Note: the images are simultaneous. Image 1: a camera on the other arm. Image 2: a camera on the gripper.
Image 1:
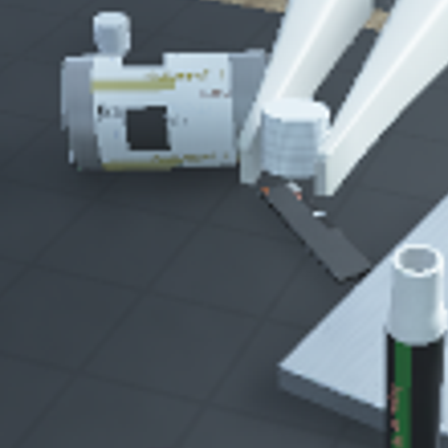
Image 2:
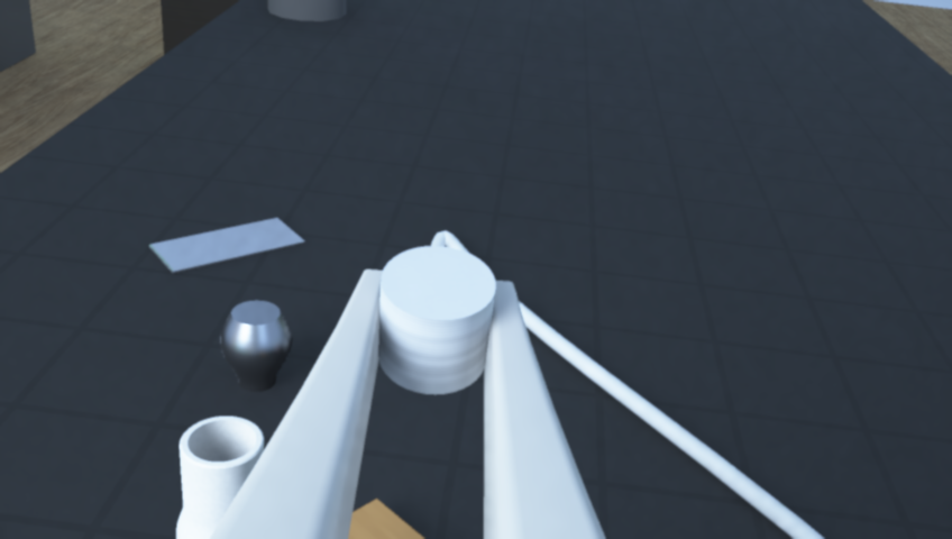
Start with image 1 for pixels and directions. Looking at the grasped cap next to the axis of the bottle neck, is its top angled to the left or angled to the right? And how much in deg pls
3° right
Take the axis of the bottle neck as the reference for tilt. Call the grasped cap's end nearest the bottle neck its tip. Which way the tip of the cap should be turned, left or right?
It should be turned to the right.
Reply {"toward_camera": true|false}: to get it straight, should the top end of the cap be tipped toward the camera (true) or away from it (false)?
{"toward_camera": true}
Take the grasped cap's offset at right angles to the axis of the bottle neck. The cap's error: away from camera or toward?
Away from the camera.
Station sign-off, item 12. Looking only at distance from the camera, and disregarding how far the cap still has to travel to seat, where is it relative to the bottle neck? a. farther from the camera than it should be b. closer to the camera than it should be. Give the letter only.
a
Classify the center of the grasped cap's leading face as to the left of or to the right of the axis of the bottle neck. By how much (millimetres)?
32.0 mm left
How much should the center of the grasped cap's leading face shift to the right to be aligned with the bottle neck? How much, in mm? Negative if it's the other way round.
+32.0
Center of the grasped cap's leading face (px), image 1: (294, 165)
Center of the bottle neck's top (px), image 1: (418, 259)
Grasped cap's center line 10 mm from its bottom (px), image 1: (295, 129)
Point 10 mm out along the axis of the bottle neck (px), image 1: (419, 228)
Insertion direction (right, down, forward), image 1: [-0.06, 0.77, 0.64]
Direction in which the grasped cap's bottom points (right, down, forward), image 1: [-0.10, 0.87, 0.49]
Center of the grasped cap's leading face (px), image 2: (432, 356)
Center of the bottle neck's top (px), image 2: (222, 440)
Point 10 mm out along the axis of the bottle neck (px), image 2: (220, 391)
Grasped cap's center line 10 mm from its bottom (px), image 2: (436, 308)
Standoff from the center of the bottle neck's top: 21.8 mm
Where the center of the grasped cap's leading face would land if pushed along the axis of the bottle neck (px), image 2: (422, 465)
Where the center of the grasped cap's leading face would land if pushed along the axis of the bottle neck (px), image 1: (297, 234)
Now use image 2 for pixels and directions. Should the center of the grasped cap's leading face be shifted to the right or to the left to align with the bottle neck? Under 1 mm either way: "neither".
Left
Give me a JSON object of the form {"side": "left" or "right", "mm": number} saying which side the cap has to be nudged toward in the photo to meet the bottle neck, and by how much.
{"side": "left", "mm": 33.3}
